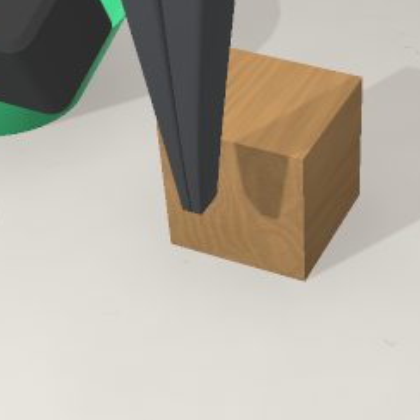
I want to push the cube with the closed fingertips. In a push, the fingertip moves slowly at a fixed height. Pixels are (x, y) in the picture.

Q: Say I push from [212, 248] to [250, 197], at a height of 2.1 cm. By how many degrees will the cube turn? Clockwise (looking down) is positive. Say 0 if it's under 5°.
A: 0
